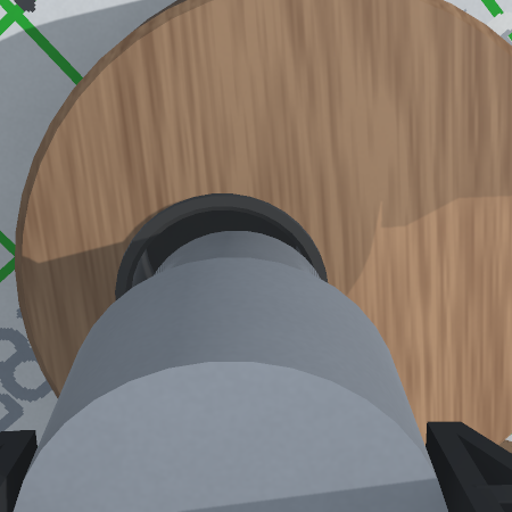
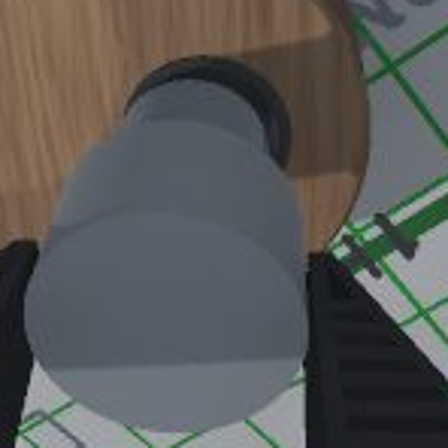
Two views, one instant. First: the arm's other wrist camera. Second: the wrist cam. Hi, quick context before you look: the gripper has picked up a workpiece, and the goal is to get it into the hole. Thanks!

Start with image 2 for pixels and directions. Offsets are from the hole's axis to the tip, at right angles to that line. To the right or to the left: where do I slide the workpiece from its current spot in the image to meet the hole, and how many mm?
To the right, 2 mm

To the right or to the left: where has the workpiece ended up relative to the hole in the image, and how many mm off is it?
To the left, 2 mm

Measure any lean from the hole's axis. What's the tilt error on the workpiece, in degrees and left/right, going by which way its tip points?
2° left

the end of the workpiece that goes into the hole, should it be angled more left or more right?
right

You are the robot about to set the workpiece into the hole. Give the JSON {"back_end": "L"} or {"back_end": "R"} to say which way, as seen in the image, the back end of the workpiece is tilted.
{"back_end": "R"}
